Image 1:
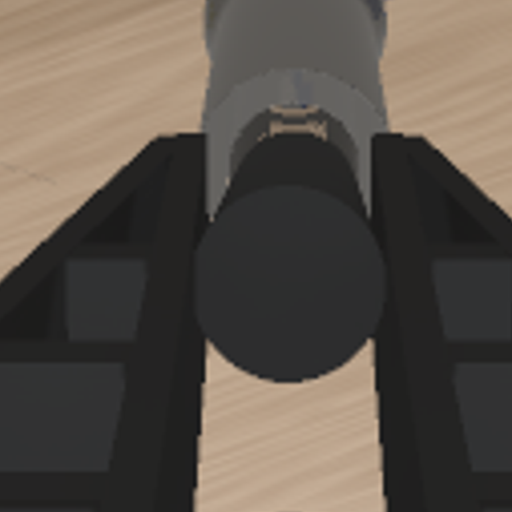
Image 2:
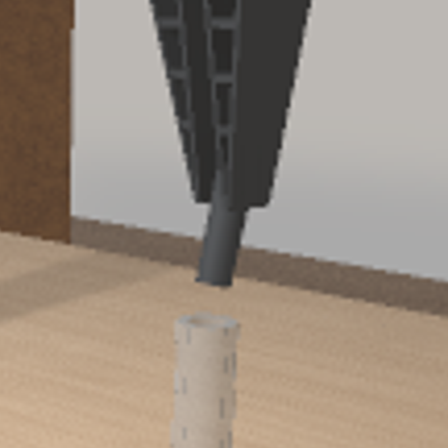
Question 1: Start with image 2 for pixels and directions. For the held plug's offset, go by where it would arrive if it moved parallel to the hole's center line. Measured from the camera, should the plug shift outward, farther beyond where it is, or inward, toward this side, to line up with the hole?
Inward
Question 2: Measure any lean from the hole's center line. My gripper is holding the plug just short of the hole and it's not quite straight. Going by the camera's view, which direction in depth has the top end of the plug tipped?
Away from the camera
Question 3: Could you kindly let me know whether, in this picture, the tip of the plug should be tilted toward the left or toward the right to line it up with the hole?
The tip should be tilted toward the right.
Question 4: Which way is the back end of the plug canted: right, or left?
It's canted right.
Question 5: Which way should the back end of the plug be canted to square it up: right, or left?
It should be canted left.
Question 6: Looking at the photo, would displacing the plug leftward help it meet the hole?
Yes
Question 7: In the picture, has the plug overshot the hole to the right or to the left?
It has overshot to the right.
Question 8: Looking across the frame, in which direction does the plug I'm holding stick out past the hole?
To the right.
